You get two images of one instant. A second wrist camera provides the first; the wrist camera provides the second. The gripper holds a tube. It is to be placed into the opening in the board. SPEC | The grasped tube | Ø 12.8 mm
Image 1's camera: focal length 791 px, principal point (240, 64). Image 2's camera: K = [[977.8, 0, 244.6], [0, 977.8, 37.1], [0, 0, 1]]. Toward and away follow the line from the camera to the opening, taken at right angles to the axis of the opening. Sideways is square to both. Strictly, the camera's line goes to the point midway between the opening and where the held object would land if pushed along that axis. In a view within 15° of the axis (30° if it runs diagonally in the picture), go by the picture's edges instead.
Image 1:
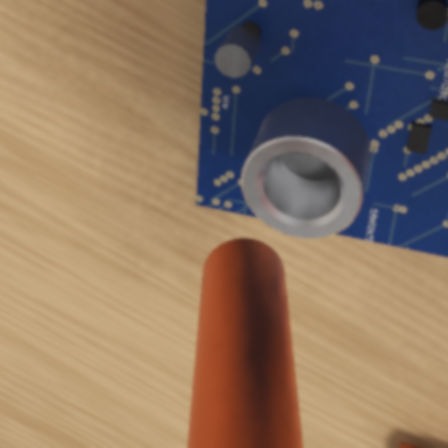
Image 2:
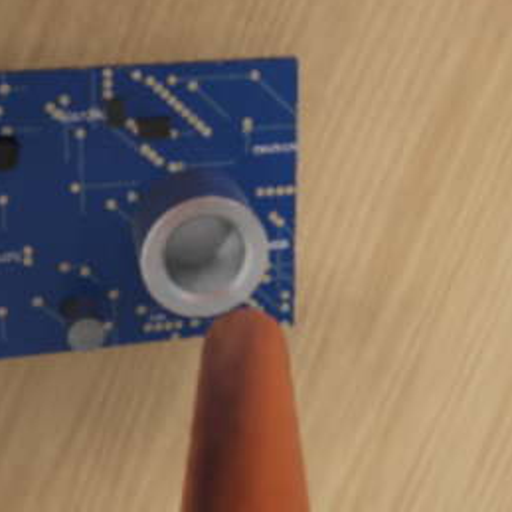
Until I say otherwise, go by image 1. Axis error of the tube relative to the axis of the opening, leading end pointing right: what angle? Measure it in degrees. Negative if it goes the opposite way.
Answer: -11
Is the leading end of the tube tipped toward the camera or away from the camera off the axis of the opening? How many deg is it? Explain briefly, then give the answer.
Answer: If it were straight, the tube would be seen about 44° from end-on
It's seen about 30° from end-on
Its back end leans 44 - 30 = 14° toward the camera, so its leading end points away from the camera
So: Away, 14 degrees
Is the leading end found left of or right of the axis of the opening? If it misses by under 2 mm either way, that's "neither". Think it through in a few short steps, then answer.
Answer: Leading end at (243, 275), opening at (300, 190)
Gap along the axis ≈ 21.7 mm
Pushed straight in, it lands at (272, 193)
Its miss has a component of 25.6 px left
Scale that way ≈ 5.68 px/mm
Offset = 25.6 / 5.68 = 4.5 mm
So: Left
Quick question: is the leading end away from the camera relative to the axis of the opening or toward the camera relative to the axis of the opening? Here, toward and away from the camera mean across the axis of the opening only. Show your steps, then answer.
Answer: Image 1: leading end at (243, 275), opening at (300, 190)
Image 2: leading end at (245, 351), opening at (206, 258)
Let g be the gap along the axis, d the offset away from image 1's camera, and s the offset to the right in image 1
s ≈ -4.5 mm
In image 1 it looks 15.0 mm out along the axis: 0.6 g + 0.8 d + 0.02 s = 15.0
In image 2 it looks 0.0 mm across the axis (right is positive): 0.87 d + 0.5 s = 0.0
Solving: g = 21.7 mm, d = 2.6 mm
So: Away
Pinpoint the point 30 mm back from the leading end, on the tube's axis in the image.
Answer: (244, 408)
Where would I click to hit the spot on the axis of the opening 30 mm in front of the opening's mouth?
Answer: (263, 311)
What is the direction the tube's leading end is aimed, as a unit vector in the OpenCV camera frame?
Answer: [0.00, -0.27, 0.96]
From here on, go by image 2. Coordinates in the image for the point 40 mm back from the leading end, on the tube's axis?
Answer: (245, 471)
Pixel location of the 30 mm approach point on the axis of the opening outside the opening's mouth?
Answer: (245, 352)
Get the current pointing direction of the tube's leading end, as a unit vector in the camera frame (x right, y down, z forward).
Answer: [0.00, 0.00, 1.00]
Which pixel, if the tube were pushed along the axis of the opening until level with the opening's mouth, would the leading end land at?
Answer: (216, 284)
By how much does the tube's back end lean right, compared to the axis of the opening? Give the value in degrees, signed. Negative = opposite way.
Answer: -7
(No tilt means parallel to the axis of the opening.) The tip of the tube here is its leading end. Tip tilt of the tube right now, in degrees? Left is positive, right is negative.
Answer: -7°
